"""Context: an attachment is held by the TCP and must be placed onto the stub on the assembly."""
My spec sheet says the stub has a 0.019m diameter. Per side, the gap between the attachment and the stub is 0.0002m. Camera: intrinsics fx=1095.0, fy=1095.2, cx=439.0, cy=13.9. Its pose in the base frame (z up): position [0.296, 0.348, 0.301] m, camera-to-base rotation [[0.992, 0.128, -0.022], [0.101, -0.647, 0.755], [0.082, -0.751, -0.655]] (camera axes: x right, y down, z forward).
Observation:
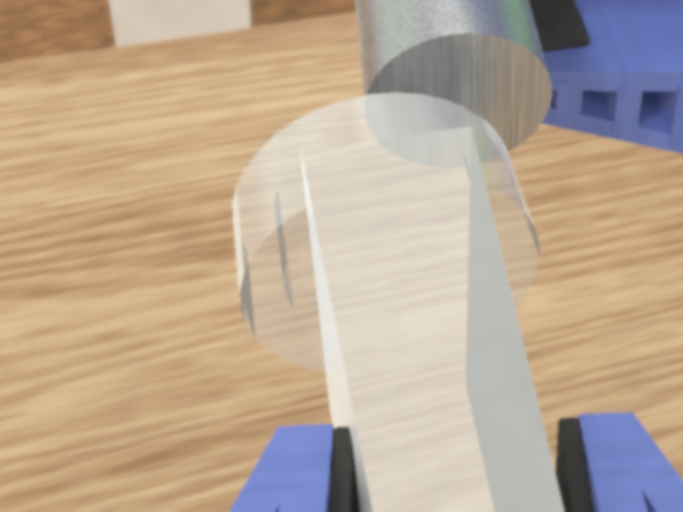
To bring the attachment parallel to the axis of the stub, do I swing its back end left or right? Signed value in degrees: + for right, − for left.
-6
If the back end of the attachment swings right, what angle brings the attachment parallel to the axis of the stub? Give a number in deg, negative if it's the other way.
-6
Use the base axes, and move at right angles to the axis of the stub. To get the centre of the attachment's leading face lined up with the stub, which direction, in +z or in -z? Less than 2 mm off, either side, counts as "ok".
+z
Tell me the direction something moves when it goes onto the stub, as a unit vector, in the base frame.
[-0.21, 0.98, -0.01]
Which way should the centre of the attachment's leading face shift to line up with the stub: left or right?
Right
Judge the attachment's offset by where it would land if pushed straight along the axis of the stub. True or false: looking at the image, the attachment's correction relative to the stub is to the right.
True
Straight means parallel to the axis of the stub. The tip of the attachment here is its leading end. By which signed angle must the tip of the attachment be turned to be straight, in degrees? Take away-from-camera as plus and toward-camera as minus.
-2°
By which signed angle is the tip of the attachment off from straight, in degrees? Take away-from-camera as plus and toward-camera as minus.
+2°
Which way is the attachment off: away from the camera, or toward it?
away
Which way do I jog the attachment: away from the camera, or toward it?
toward
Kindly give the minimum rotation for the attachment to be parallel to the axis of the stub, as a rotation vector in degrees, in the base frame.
[3, 1, -5]
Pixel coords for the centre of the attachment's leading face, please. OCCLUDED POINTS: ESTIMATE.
[374, 195]
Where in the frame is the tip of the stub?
[458, 103]
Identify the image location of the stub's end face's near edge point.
[452, 34]
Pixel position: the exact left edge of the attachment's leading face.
[235, 225]
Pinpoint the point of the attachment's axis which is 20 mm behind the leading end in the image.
[412, 371]
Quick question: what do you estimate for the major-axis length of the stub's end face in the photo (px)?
188
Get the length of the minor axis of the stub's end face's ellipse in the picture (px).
131
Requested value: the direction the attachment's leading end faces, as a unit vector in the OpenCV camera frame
[-0.20, -0.61, 0.77]
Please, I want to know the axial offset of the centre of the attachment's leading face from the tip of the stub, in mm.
7.4
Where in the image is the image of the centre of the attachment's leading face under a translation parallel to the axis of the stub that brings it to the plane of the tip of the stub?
[369, 140]
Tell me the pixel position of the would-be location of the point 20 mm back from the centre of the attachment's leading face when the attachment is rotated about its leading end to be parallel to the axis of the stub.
[390, 380]
